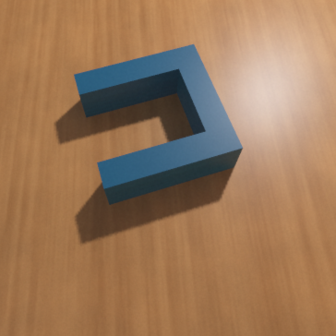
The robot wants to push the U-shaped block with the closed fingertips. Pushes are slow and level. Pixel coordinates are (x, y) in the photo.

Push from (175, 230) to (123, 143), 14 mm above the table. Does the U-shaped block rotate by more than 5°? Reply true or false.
true
